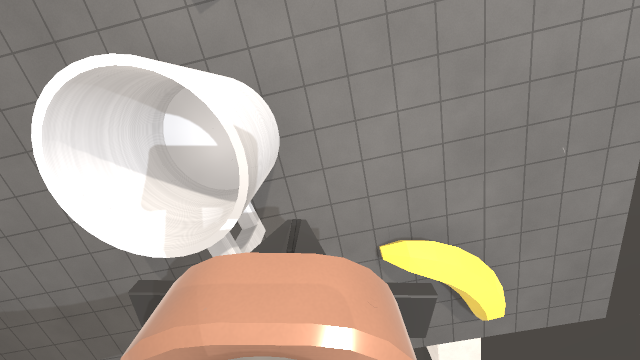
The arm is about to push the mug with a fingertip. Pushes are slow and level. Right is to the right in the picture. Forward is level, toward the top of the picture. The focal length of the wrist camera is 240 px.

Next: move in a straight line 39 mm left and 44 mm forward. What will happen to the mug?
It slides, and turns counterclockwise by about 35° (seen from above).

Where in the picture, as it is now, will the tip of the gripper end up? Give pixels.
(208, 147)

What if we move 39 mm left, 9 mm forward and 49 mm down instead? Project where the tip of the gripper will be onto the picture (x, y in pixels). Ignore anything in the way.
(247, 182)

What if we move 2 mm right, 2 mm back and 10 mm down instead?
(302, 224)

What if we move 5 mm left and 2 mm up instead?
(286, 232)

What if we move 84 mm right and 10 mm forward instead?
(463, 212)

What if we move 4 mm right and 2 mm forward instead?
(304, 226)

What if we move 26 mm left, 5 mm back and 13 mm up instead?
(240, 255)

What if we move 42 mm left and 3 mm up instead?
(213, 234)

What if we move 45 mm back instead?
(299, 298)
